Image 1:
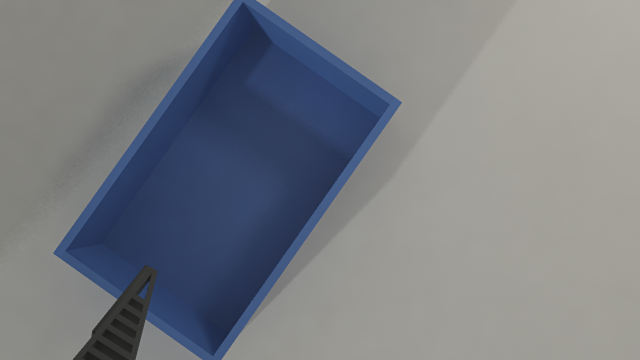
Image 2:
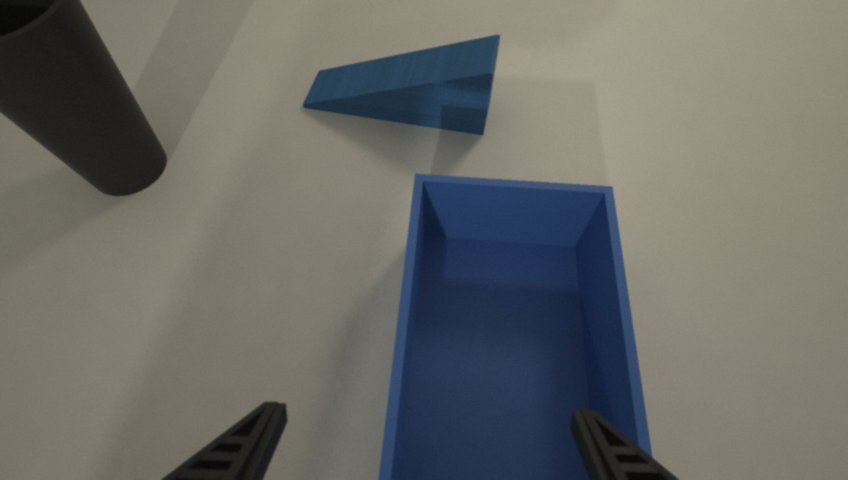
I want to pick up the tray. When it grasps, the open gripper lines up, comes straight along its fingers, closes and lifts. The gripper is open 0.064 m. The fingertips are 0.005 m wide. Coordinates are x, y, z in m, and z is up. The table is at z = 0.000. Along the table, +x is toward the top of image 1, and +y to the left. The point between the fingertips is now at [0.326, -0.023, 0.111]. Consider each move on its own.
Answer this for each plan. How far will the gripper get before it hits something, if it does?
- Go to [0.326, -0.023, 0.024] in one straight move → About 0.077 m
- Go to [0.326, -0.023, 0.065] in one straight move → All the way
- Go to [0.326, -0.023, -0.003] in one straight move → About 0.078 m
